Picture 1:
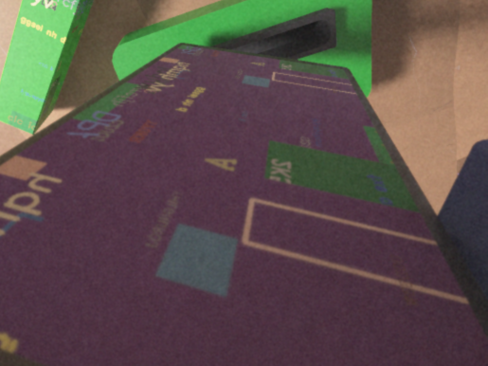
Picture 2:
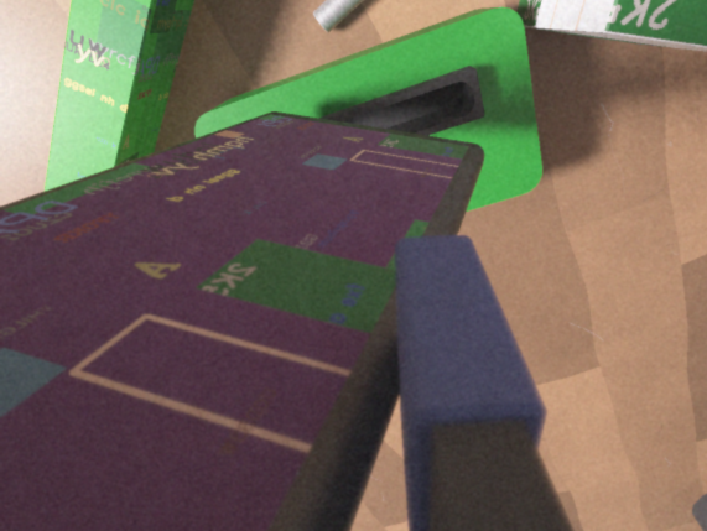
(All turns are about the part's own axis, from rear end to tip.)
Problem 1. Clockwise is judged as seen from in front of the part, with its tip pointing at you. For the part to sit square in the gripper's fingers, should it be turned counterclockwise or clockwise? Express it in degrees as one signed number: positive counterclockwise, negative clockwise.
-6.7
